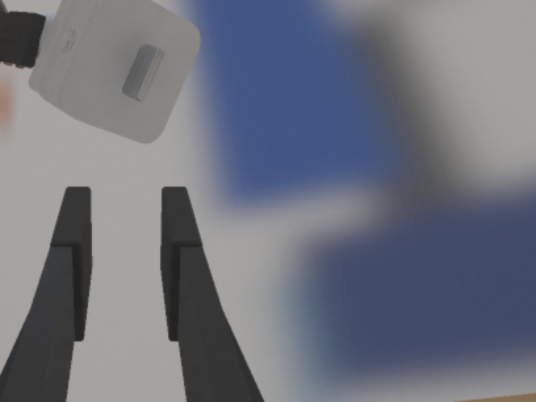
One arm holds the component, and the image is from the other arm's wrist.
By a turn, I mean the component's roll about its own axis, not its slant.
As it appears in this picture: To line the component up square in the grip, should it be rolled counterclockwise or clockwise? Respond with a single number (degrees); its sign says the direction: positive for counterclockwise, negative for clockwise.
6.7

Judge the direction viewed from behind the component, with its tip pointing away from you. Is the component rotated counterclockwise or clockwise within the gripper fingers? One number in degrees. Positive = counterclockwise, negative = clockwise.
6.7
